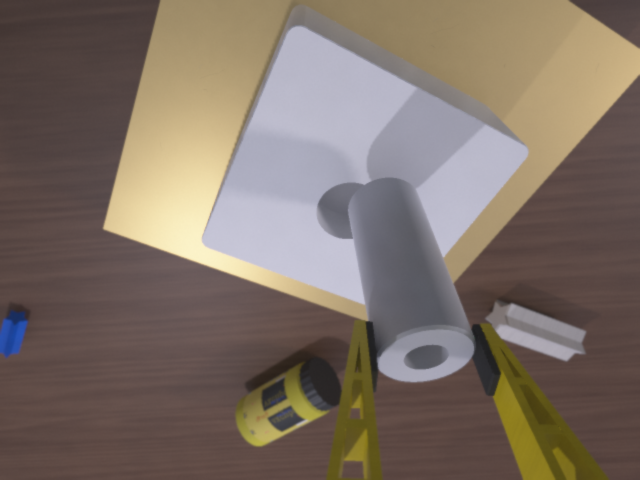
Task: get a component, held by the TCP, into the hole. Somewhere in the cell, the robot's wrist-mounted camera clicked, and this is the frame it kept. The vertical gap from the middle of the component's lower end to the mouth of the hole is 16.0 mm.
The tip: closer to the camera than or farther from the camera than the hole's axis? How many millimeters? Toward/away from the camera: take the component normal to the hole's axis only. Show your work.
Tip at [383, 207], hole at [349, 212]
Gap along the axis ≈ 16.0 mm
Pushed straight in, it lands at [379, 189]
Its miss has a component of 16.4 px closer to the camera
Scale that way ≈ 1.8 px/mm
Offset = 16.4 / 1.8 = 9.1 mm
Final answer: 9.1 mm closer
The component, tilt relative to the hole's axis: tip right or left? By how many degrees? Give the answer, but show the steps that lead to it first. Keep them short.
Tip at [383, 207]
50 mm back along its center line: [408, 295]
If it were straight, that would be at [403, 283]
The difference has a component of 3.4 px right
At about 2.91 px/mm, that's 3.4 / 2.91 = 1.2 mm
Its rear end leans asin(1.2 / 50) = 1° that way, so its tip points left
Final answer: 1 degree left
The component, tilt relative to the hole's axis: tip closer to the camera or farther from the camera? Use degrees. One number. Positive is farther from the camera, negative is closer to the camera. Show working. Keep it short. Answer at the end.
Tip at [383, 207]
50 mm back along its center line: [408, 295]
If it were straight, that would be at [403, 283]
The difference has a component of 14.2 px farther from the camera
At about 2.1 px/mm, that's 14.2 / 2.1 = 6.8 mm
Its rear end leans asin(6.8 / 50) = 8° that way, so its tip points closer to the camera
Final answer: -8
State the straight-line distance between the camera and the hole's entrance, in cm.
21.1 cm
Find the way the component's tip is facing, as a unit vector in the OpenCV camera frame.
[-0.07, -0.68, 0.73]
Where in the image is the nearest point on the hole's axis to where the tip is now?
[352, 230]
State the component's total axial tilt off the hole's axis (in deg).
8
